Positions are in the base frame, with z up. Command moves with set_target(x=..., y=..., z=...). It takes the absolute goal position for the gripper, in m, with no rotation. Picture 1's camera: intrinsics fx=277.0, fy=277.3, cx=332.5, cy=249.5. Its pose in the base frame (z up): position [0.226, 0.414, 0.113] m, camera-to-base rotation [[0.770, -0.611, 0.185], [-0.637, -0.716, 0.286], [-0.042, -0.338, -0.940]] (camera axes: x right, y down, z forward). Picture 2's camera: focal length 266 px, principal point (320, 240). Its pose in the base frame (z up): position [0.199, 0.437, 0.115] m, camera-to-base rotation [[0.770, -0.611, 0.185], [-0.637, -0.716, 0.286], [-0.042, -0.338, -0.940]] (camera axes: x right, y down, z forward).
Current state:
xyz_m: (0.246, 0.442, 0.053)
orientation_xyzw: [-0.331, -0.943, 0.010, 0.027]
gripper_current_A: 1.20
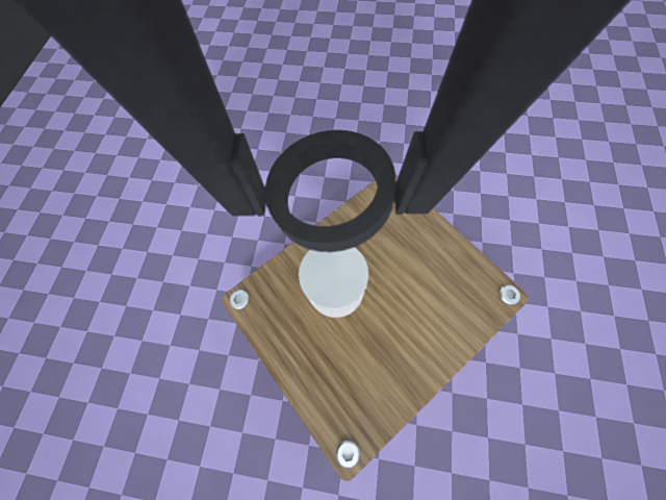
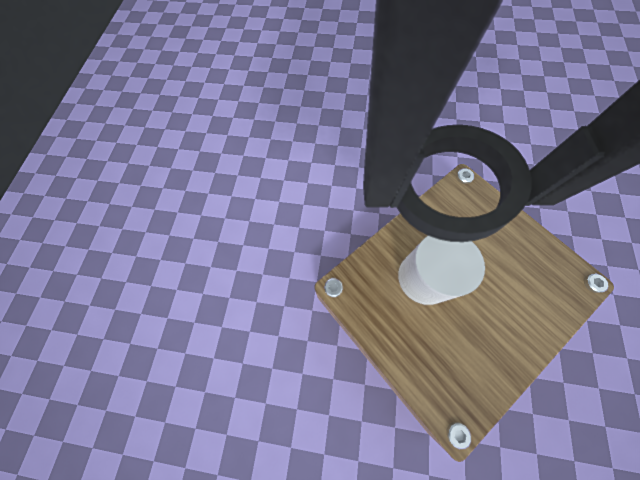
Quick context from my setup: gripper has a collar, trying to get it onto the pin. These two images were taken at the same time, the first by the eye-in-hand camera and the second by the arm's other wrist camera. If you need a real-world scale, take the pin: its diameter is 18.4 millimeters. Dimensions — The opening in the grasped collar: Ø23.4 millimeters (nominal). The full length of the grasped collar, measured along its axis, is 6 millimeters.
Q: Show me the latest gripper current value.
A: 1.20 A
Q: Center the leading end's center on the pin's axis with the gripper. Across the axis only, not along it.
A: set_target(x=0.234, y=0.428, z=0.053)
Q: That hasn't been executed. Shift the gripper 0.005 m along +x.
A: set_target(x=0.251, y=0.442, z=0.053)
